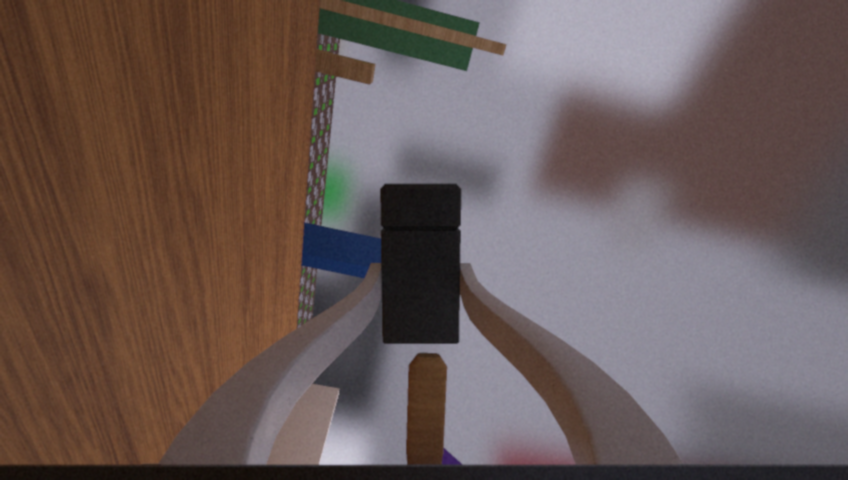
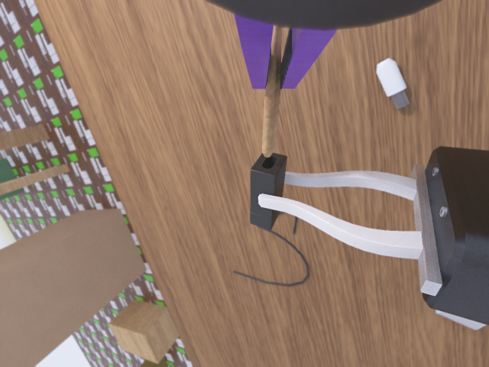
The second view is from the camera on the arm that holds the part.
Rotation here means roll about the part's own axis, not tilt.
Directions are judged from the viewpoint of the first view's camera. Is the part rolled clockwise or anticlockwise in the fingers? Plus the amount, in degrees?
22° anticlockwise
